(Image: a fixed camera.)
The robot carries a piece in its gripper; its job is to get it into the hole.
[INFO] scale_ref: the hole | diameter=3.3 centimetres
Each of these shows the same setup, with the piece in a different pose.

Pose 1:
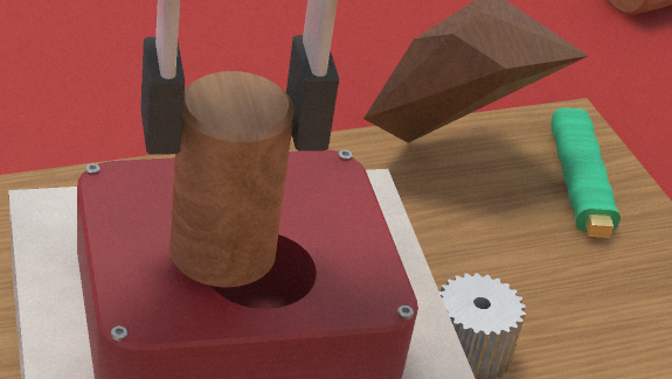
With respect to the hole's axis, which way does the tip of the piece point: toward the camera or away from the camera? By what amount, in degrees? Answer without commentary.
0°

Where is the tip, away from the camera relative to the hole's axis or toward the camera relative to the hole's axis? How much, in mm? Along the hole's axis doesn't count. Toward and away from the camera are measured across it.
Away, 2.4 mm
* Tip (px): (222, 254)
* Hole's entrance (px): (259, 268)
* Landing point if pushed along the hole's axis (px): (221, 258)

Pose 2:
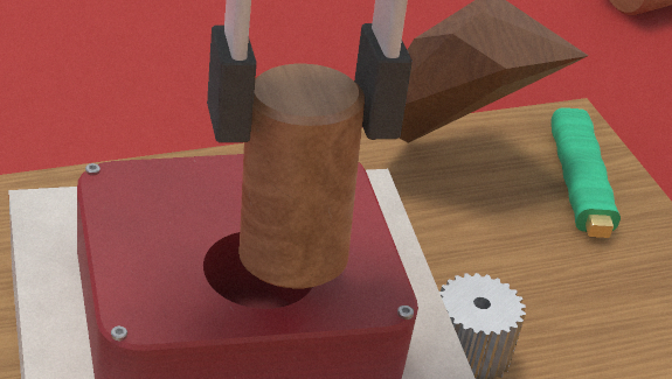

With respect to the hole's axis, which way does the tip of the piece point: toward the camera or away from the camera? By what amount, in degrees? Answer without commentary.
Toward, 6°

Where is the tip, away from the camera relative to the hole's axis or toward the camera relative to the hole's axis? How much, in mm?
Toward, 3.4 mm
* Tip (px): (293, 258)
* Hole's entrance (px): (259, 268)
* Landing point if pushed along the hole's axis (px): (290, 280)

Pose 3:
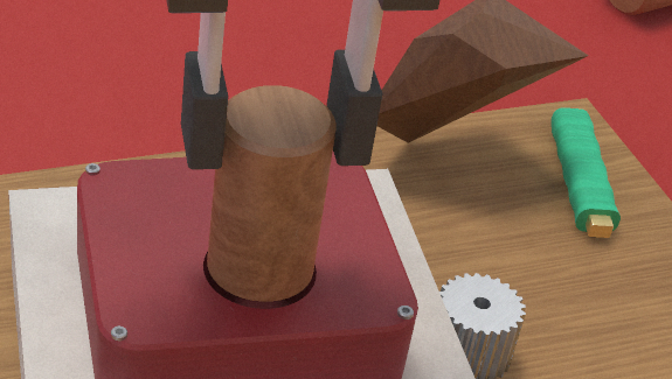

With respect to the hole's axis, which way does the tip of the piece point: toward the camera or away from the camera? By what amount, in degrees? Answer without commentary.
0°

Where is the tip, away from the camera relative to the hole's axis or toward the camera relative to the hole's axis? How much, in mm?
0.0 mm
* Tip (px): (259, 268)
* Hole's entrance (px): (259, 268)
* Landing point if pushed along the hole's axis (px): (259, 268)

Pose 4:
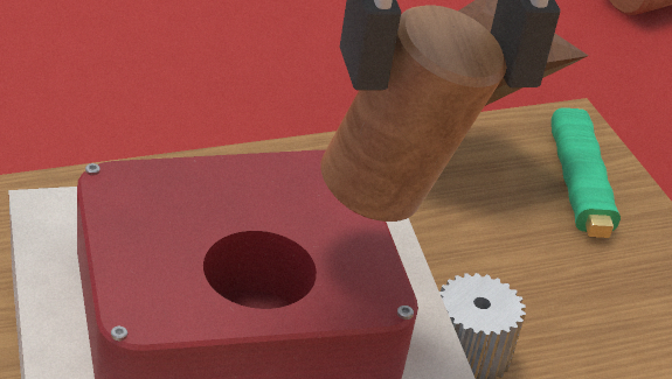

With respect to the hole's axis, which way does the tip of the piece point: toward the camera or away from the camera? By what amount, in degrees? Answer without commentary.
Away, 3°

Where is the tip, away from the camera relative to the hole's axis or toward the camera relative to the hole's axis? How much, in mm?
Away, 15.4 mm
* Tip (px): (368, 184)
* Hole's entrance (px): (259, 268)
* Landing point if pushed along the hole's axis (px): (357, 248)

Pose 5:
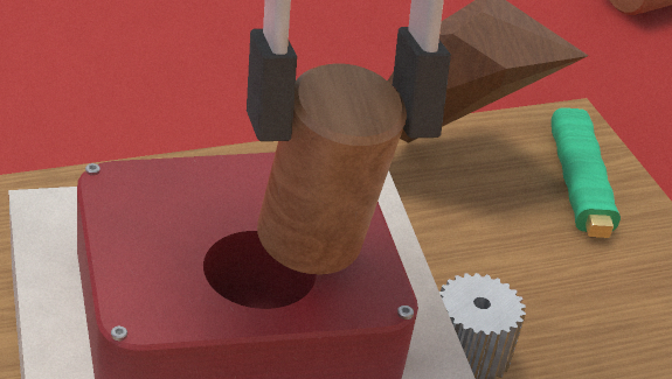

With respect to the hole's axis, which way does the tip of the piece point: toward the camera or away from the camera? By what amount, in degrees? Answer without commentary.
Away, 6°

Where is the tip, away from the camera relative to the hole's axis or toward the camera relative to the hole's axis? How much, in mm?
Away, 8.2 mm
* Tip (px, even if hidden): (308, 236)
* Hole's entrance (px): (259, 268)
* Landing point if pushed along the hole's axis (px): (305, 255)

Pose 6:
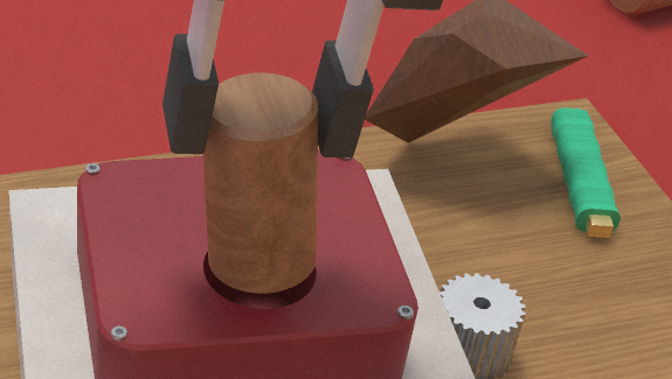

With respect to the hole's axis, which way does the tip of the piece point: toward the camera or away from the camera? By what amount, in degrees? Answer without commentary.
Toward, 2°

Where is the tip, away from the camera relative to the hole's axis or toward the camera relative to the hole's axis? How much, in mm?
Toward, 2.0 mm
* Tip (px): (262, 261)
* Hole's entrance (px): (259, 268)
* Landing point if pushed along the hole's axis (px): (260, 273)

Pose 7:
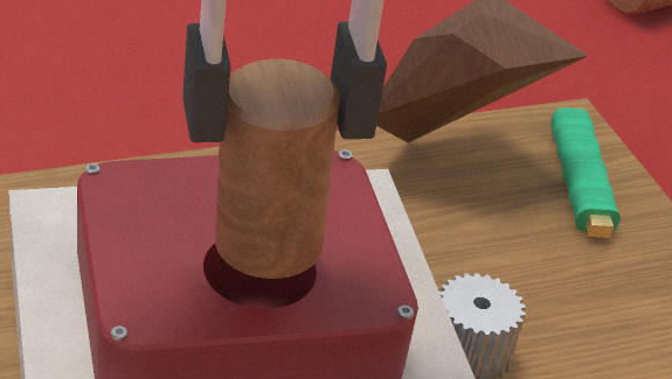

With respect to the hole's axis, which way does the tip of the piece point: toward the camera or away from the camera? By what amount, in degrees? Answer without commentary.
0°

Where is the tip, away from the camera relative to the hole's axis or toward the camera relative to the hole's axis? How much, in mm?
Away, 1.1 mm
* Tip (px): (268, 245)
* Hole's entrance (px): (259, 268)
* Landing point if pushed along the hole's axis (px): (266, 266)

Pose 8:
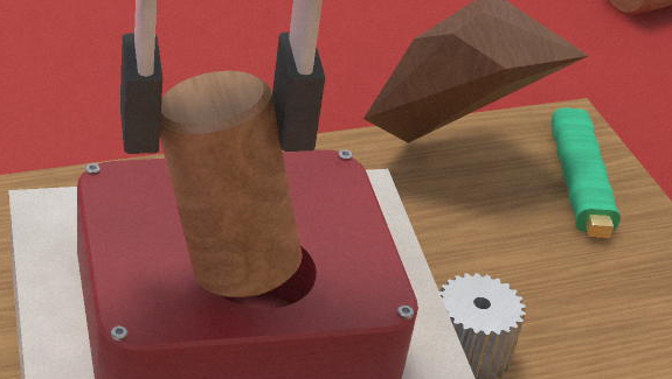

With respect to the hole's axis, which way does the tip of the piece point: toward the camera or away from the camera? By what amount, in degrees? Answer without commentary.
Toward, 6°

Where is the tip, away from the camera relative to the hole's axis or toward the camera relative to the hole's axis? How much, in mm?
Toward, 9.7 mm
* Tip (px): (248, 267)
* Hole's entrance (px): (259, 268)
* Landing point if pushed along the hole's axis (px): (245, 290)
